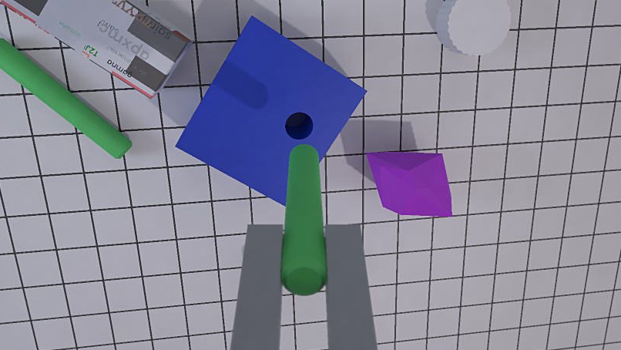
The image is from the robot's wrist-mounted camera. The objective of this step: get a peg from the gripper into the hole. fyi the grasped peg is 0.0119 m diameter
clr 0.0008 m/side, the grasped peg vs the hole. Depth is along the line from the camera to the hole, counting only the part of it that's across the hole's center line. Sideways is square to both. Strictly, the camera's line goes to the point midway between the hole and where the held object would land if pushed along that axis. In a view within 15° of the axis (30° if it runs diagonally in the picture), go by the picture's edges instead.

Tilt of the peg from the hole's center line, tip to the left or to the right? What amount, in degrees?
9° right
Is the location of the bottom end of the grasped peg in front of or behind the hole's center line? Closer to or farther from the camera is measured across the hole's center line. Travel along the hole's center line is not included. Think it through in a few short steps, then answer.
Tip at (304,156), hole at (299,126)
Gap along the axis ≈ 33.9 mm
Pushed straight in, it lands at (295,135)
Its miss has a component of 6.8 px away from the viewer
Scale that way ≈ 2.02 px/mm
Offset = 6.8 / 2.02 = 3.4 mm
=> behind
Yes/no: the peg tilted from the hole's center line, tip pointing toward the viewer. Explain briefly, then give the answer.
Tip at (304,156)
50 mm back along its center line: (304,221)
If it were straight, that would be at (323,204)
The difference has a component of 8.3 px away from the viewer
At about 2.99 px/mm, that's 8.3 / 2.99 = 2.8 mm
Its rear end leans asin(2.8 / 50) = 3° that way, so its tip points toward the viewer
=> yes
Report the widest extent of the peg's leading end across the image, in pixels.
21
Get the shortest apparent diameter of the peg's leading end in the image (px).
19
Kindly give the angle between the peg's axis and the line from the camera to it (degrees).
24
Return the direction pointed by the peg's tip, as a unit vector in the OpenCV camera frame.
[0.00, -0.39, 0.92]
